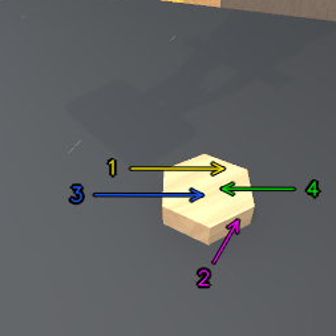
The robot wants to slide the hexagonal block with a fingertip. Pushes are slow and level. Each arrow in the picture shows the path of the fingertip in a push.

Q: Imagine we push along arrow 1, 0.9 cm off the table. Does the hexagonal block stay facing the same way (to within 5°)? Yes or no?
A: No
